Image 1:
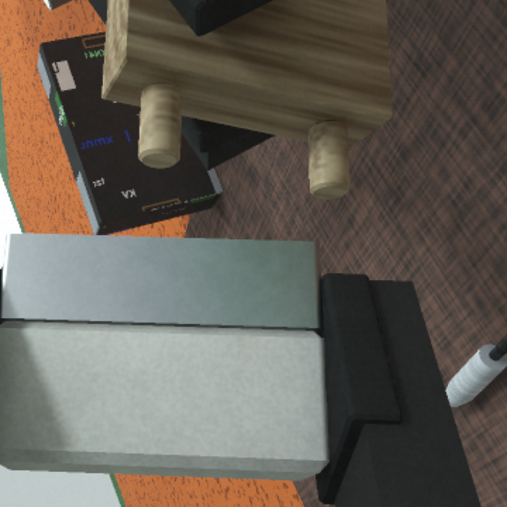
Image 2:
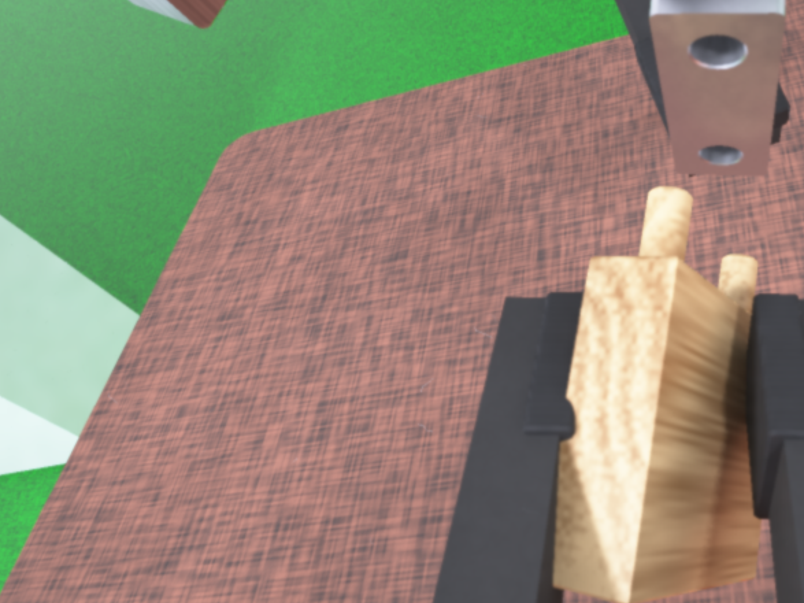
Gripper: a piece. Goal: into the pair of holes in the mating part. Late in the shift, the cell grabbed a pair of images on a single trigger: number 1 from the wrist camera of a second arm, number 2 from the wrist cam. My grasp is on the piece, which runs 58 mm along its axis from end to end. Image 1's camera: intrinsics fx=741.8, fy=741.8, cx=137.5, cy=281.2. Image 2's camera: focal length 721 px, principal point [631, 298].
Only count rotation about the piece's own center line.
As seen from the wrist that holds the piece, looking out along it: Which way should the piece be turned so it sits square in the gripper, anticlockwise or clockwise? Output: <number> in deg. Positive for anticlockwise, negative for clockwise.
-24.5
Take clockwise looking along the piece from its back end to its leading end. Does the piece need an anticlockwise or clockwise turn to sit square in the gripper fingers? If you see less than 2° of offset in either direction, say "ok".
Clockwise
